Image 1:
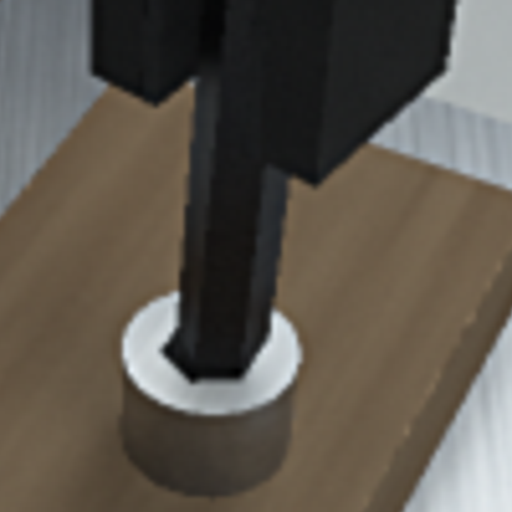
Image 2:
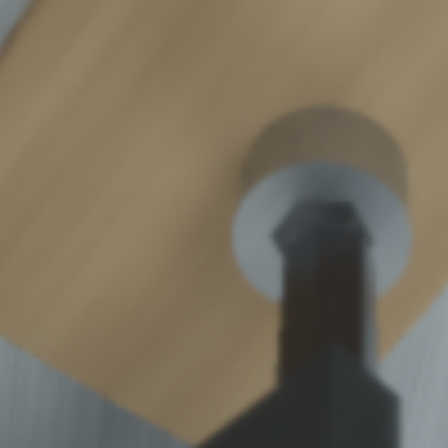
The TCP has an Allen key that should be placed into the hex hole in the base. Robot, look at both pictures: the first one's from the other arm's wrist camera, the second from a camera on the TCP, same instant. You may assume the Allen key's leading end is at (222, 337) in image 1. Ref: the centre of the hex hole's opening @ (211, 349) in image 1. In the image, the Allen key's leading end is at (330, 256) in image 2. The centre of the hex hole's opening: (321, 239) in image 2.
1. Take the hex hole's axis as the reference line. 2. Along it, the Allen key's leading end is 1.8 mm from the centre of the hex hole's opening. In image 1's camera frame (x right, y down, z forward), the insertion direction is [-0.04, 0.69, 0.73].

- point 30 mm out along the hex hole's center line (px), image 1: (228, 65)
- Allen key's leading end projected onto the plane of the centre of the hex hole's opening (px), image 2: (331, 244)
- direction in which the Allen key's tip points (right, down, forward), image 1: [-0.06, 0.62, 0.78]
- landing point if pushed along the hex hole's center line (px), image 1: (221, 353)

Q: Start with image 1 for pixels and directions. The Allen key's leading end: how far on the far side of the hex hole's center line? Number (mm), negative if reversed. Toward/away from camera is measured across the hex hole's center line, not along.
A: 0

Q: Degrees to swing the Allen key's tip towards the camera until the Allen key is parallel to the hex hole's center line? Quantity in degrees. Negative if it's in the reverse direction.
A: 5
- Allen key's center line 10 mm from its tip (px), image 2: (328, 332)

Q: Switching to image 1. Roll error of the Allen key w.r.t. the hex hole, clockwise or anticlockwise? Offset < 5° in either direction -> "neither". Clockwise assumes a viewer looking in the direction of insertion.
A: clockwise

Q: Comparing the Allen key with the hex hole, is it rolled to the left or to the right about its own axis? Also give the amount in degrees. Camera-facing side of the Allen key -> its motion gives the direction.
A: 11° left

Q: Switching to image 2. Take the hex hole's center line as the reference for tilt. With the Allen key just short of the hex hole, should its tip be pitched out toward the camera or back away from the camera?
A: Back away from the camera

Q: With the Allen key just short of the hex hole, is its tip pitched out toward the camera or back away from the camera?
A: Out toward the camera
